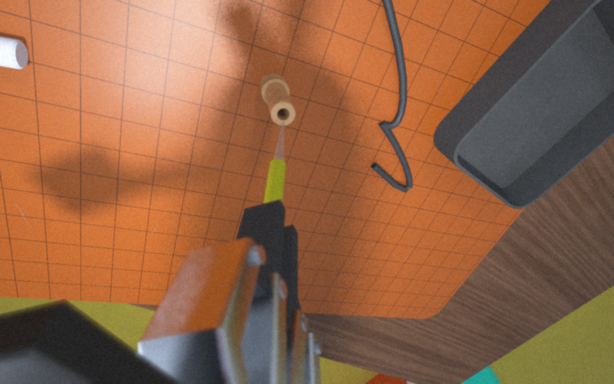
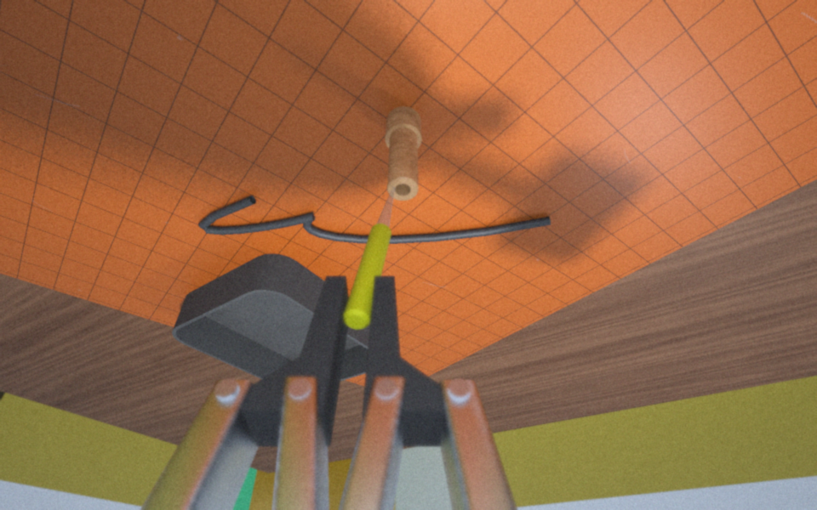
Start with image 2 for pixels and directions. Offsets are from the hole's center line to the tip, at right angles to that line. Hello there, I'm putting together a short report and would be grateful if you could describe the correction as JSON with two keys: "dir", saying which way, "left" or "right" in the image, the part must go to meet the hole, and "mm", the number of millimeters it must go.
{"dir": "right", "mm": 3.9}
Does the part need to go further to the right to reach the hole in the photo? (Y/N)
Y
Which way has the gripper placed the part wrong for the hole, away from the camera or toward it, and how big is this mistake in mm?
Toward the camera, 1.4 mm.
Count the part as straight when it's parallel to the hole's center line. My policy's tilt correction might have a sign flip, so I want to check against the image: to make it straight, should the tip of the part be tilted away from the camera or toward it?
The tip should be tilted toward the camera.
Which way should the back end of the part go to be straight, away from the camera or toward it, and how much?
Away from the camera, 15 degrees.
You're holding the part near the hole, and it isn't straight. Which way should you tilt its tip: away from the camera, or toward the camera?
toward
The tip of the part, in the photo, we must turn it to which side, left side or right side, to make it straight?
left
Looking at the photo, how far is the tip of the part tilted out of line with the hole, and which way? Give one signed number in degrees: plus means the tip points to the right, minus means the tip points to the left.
6°
